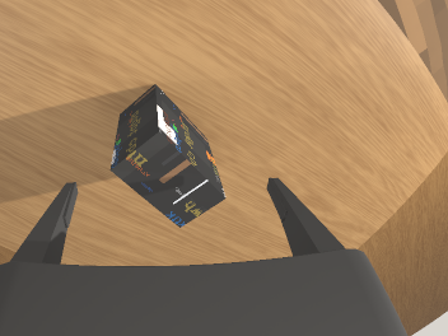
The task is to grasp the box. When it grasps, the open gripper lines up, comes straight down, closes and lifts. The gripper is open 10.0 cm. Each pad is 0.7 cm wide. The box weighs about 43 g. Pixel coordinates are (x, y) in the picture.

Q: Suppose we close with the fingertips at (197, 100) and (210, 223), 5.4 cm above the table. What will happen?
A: It slips out of the fingers as they lift.
